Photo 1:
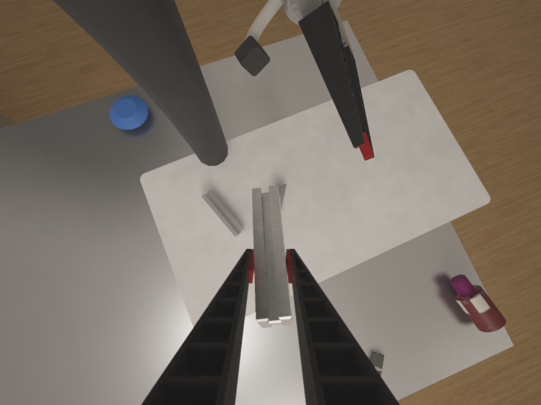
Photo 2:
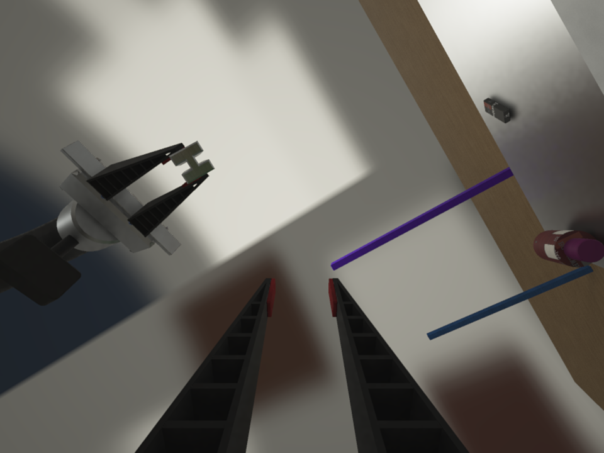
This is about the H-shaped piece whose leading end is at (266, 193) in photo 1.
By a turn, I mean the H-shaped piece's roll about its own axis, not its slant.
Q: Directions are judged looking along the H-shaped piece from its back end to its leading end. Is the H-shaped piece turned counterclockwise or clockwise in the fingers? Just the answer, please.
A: counterclockwise
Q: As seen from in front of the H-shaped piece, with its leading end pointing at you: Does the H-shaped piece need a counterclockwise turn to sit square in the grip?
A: yes
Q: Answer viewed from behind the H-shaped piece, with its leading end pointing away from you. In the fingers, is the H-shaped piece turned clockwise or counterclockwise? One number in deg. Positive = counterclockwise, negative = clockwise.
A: 7
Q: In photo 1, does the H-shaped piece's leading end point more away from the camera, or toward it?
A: away
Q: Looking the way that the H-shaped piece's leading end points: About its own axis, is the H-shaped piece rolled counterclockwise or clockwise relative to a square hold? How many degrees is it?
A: counterclockwise, 7°
